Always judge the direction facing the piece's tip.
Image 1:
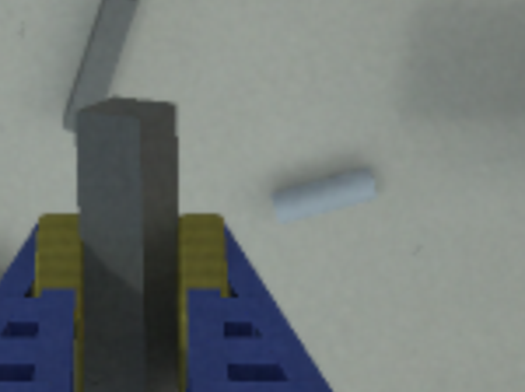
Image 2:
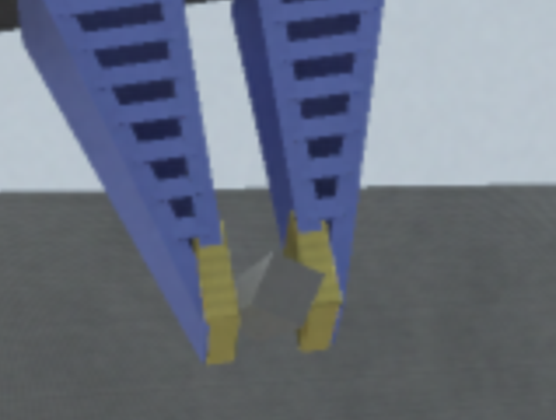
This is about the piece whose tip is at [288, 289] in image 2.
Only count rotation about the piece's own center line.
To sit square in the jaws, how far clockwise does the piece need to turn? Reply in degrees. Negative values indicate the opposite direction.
-31
